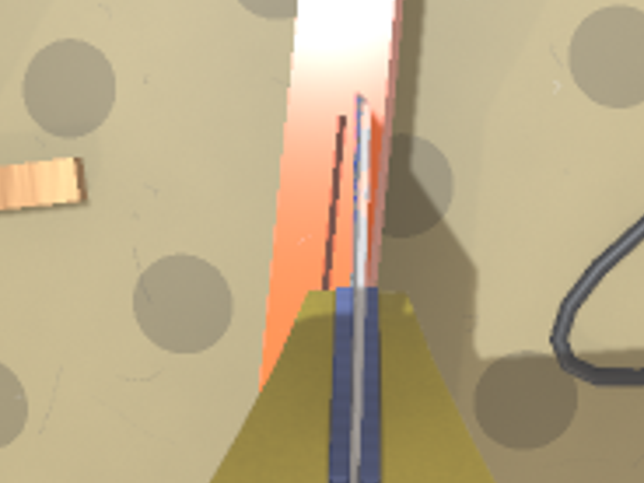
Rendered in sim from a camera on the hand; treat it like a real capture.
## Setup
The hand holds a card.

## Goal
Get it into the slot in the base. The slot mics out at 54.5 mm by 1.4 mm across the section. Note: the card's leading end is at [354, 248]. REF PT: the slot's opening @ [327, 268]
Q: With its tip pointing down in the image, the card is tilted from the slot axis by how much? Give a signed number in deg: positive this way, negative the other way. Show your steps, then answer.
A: Tip at [354, 248]
50 mm back along its center line: [355, 305]
If it were straight, that would be at [324, 280]
The difference has a component of 24.8 px down in the image
At about 7.58 px/mm, that's 24.8 / 7.58 = 3.3 mm
Its back end leans asin(3.3 / 50) = 4° that way, so its tip points up in the image
Final answer: -4
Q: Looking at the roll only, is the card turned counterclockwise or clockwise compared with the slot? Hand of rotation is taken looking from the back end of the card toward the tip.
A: counterclockwise
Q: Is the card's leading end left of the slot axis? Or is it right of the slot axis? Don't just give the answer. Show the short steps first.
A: Tip at [354, 248], slot at [327, 268]
Gap along the axis ≈ 1.9 mm
Pushed straight in, it lands at [354, 247]
Its miss has a component of 27.5 px right
Scale that way ≈ 5.71 px/mm
Offset = 27.5 / 5.71 = 4.8 mm
Final answer: right
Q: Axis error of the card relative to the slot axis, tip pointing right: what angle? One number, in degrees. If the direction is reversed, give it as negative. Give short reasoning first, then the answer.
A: Tip at [354, 248]
50 mm back along its center line: [355, 305]
If it were straight, that would be at [324, 280]
The difference has a component of 30.8 px right
At about 7.77 px/mm, that's 30.8 / 7.77 = 4.0 mm
Its back end leans asin(4.0 / 50) = 5° that way, so its tip points left
Final answer: -5
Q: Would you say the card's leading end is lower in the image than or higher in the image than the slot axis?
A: higher
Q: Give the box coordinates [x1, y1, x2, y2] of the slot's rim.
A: [308, 120, 346, 413]
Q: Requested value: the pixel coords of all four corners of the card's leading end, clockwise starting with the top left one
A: [355, 101], [360, 101], [352, 388], [347, 388]
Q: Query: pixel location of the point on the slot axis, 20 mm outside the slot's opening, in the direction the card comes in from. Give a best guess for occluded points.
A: [314, 281]
